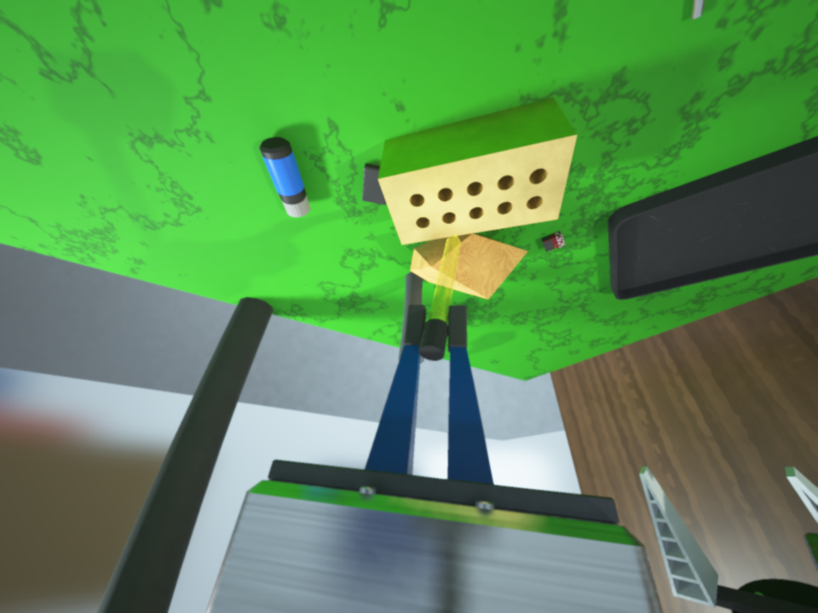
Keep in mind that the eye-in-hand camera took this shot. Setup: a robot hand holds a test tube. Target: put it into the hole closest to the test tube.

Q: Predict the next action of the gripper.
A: Swing the test tube's rear end 8° right and 11° to the far side, pivoting on its leading end. Shift the test tube 2.8 mm left and 4.9 mm to the far side. Then slide it straight in.
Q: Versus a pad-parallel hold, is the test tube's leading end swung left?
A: No
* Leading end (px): [454, 235]
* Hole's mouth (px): [449, 218]
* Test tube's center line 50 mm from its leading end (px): [444, 288]
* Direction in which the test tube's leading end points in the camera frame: [0.22, -0.70, 0.68]
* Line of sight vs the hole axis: 38°
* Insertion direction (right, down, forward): [0.04, -0.83, 0.56]
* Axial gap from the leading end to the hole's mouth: 23.8 mm
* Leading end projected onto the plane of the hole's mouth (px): [452, 211]
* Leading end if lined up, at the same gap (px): [450, 242]
